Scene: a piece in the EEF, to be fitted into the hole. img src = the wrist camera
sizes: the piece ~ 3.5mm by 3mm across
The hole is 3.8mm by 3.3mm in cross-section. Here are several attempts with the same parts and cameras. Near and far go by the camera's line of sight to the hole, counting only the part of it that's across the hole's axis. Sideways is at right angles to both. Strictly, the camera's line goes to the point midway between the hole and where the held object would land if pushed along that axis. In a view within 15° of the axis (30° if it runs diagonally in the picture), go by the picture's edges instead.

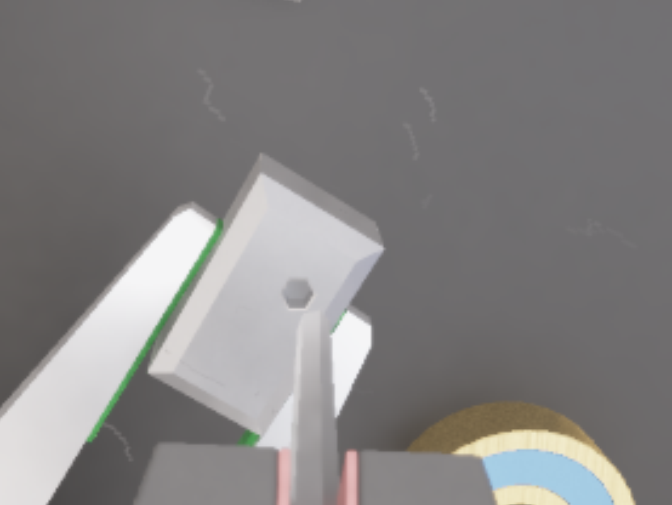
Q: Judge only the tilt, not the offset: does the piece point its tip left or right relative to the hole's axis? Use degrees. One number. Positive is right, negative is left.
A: +2

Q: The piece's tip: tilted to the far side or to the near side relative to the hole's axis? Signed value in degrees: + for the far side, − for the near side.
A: +5

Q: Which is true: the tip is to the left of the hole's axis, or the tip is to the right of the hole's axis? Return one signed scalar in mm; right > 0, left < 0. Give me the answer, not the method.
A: +1.4

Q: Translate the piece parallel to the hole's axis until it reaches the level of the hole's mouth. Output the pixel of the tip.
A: [308, 277]

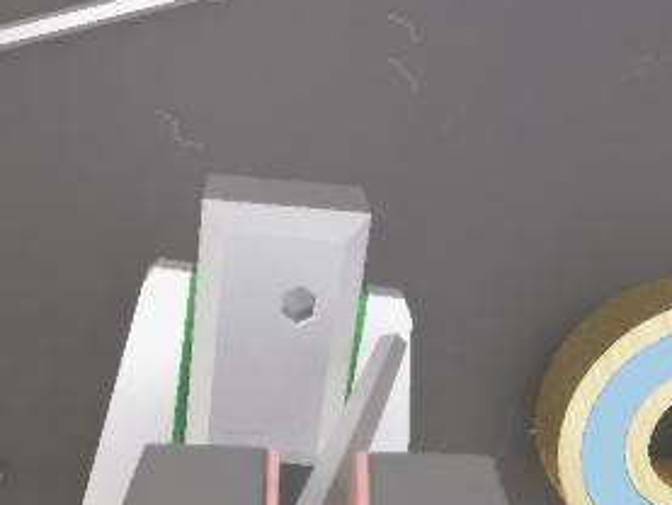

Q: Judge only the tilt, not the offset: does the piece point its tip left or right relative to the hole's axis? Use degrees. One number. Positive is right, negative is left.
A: +8

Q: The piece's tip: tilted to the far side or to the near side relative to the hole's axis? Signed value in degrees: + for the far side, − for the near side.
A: +9

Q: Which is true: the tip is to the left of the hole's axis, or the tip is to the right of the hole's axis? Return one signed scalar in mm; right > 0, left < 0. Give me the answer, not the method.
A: +8.4

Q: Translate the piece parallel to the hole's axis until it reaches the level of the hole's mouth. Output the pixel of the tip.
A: [391, 346]

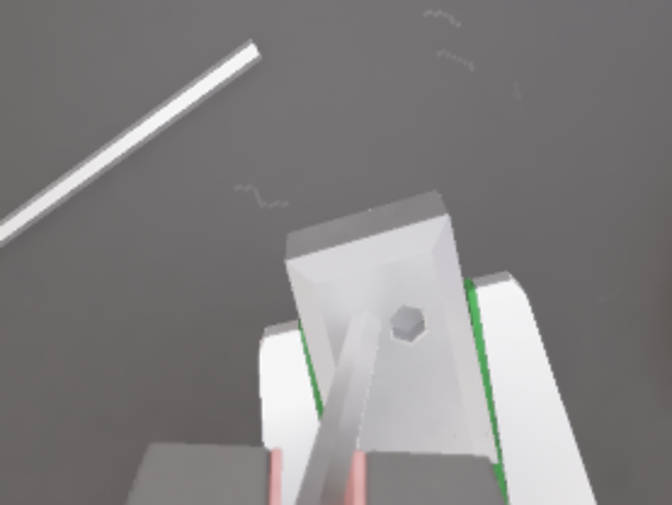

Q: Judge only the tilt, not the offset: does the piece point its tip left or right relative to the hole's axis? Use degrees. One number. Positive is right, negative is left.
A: +4

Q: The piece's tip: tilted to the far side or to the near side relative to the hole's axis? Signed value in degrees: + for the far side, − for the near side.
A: +5

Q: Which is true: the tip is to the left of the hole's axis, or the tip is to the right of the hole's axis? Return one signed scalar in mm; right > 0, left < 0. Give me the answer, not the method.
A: -4.2

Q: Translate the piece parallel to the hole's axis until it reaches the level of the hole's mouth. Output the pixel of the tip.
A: [365, 326]

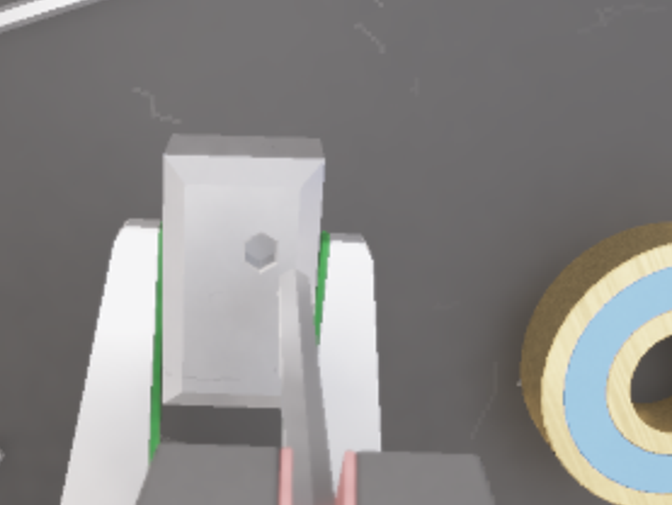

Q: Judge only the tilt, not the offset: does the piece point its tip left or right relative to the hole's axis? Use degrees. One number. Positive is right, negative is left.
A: 0

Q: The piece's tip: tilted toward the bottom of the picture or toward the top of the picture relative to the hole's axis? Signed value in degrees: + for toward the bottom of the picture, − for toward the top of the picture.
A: 0

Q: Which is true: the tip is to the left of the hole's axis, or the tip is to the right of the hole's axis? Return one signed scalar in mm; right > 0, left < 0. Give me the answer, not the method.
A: +3.4

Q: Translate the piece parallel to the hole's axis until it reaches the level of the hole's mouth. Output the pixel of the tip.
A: [292, 265]

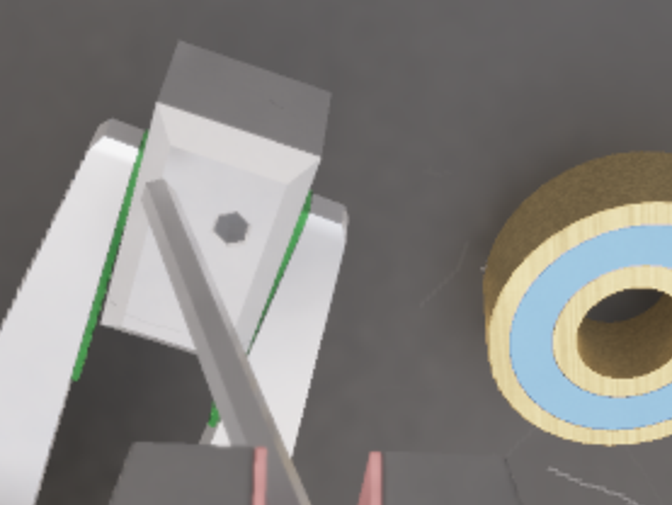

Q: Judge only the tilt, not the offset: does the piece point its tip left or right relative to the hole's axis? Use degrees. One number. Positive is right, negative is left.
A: -16

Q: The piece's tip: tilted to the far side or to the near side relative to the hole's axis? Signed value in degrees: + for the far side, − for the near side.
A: +13

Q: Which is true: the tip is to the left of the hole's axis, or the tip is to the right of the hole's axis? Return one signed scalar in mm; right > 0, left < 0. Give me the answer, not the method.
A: -7.9

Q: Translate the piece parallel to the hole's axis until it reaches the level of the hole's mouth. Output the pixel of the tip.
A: [165, 171]

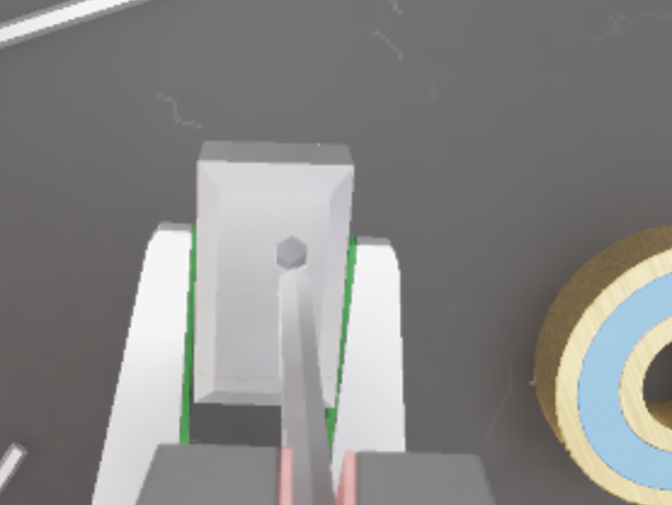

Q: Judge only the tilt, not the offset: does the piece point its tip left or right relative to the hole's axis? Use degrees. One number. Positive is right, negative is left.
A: 0

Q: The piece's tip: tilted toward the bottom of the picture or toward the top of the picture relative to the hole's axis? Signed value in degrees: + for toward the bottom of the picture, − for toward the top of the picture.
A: 0

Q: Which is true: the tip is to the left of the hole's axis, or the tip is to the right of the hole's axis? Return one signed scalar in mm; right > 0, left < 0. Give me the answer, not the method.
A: 0.0

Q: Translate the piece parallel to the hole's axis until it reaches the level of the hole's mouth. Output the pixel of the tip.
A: [291, 255]

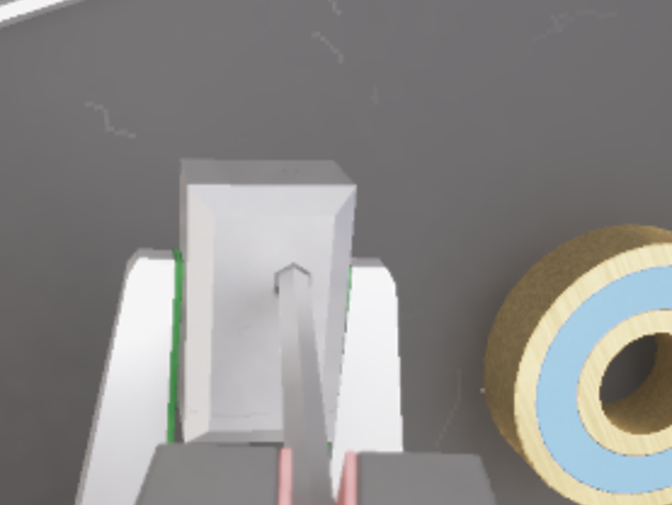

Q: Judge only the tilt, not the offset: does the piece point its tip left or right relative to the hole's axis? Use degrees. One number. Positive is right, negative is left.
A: +6

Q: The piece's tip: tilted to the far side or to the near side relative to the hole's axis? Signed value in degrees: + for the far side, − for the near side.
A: +4

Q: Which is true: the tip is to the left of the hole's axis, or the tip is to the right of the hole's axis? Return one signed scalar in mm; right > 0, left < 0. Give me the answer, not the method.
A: +0.1

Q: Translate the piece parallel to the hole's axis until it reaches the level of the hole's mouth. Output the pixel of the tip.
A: [292, 283]

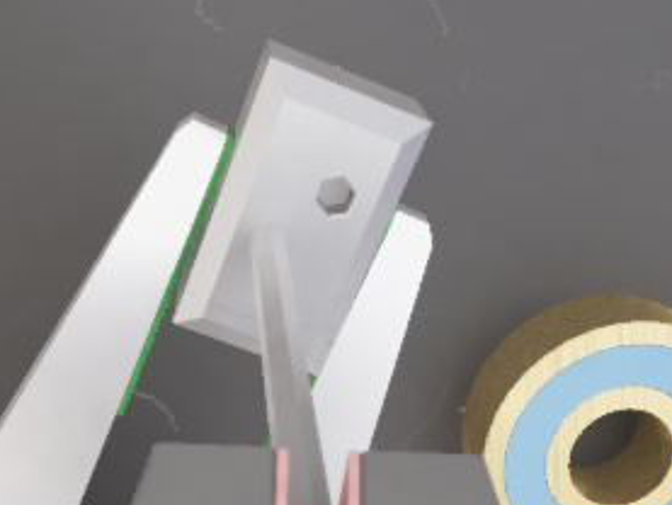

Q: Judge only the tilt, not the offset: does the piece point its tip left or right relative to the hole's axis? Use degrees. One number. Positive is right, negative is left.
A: -2

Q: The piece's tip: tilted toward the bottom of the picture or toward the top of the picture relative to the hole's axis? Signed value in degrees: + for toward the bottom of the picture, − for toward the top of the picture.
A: -3

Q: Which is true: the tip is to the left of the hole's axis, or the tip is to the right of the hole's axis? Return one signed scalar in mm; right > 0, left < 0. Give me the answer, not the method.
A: -6.7

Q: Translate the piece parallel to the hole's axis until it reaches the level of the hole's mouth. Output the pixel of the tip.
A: [266, 238]
